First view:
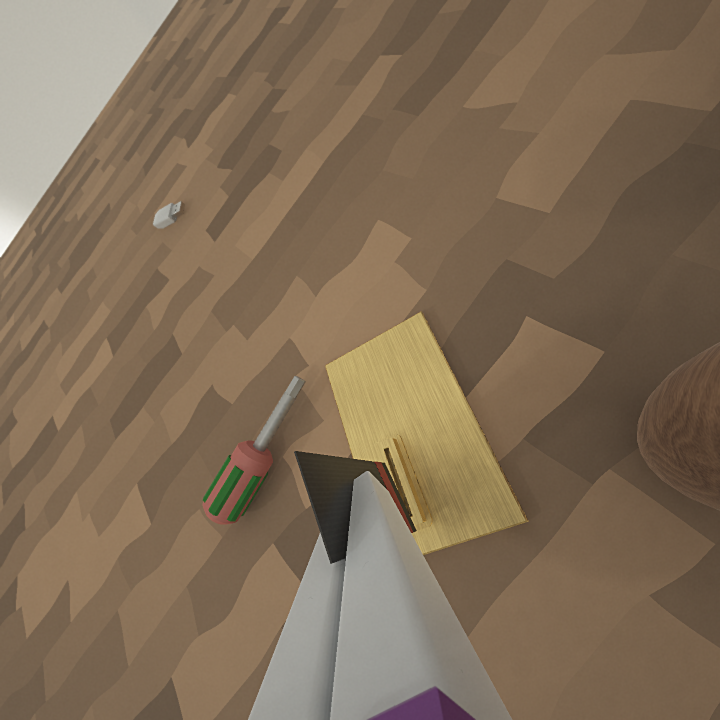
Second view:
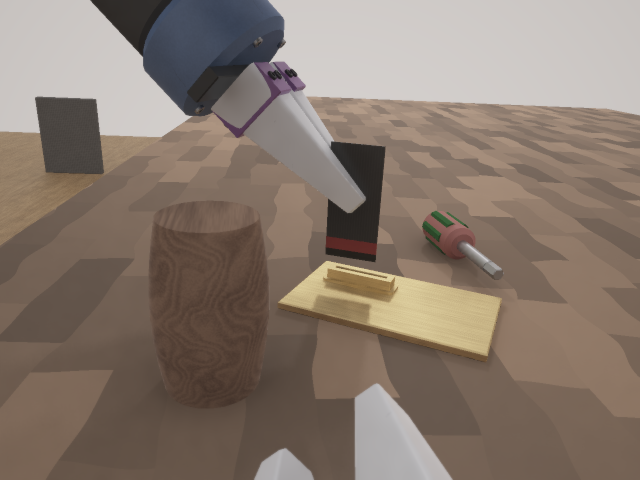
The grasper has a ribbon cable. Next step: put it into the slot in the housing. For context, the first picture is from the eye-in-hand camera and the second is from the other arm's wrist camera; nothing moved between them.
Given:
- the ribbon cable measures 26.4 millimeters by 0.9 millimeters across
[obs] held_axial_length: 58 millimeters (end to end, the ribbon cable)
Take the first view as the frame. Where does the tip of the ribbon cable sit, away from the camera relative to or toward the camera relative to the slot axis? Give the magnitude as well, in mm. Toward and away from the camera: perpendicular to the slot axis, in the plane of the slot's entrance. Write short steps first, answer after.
The first view: tip at (399, 495), slot at (397, 481)
The second view: tip at (350, 258), slot at (361, 271)
Let g be the gap along the axis, d the offset away from the first view's camera, and s the offset downward in the first view
s ≈ 5.4 mm
In the first view it looks -0.6 mm out along the axis: 0.35 g + 0.93 d - 0.05 s = -0.6
In the second view it looks 6.6 mm out along the axis: 0.91 g + 0.33 d + 0.23 s = 6.6
Solving: g = 7.0 mm, d = -3.0 mm
Answer: toward, 3.0 mm
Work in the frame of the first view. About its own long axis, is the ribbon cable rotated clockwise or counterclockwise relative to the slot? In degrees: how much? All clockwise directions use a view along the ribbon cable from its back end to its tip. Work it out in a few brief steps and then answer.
Across its tip, its midline runs from (384, 463) to (415, 530)
Matched to the slot, that would run from (387, 462) to (411, 532)
So it's rolled about 7° counterclockwise
Answer: counterclockwise, 7°
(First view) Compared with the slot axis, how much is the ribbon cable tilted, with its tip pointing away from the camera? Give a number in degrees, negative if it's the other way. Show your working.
Tip at (399, 495)
50 mm back along its center line: (330, 501)
If it were straight, that would be at (330, 501)
The difference has a component of 0.0 px toward the camera
At about 3.36 px/mm, that's 0.0 / 3.36 = 0.0 mm
Its back end leans asin(0.0 / 50) = 0° that way
Answer: 0
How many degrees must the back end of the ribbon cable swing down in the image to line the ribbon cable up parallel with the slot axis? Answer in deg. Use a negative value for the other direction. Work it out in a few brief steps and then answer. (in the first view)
Tip at (399, 495)
50 mm back along its center line: (330, 501)
If it were straight, that would be at (330, 501)
The difference has a component of 0.0 px down in the image
At about 4.25 px/mm, that's 0.0 / 4.25 = 0.0 mm
Its back end leans asin(0.0 / 50) = 0° that way
Answer: 0
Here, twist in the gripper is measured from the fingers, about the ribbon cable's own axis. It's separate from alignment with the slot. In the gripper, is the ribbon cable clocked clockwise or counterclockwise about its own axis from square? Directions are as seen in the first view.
clockwise
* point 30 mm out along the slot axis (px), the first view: (364, 480)
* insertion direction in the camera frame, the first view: [0.46, 0.30, 0.83]
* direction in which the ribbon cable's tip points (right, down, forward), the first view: [0.46, 0.30, 0.83]
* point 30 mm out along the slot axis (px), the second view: (365, 216)
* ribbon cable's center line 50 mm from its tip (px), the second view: (356, 161)
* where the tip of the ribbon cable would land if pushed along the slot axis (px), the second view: (349, 270)
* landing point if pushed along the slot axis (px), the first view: (405, 495)
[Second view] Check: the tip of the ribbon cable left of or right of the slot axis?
left
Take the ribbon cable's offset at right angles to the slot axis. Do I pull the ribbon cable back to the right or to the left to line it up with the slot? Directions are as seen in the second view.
right
